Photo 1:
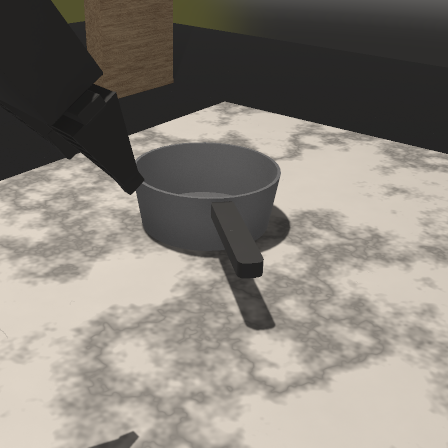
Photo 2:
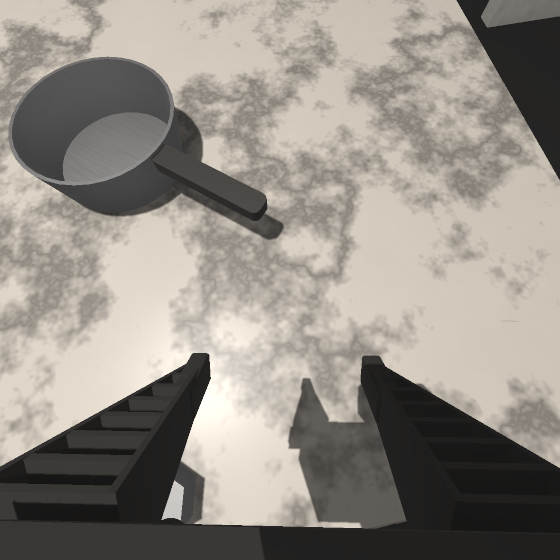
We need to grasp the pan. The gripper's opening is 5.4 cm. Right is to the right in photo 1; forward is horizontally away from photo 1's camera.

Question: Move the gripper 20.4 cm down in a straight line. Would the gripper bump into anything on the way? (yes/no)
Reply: yes
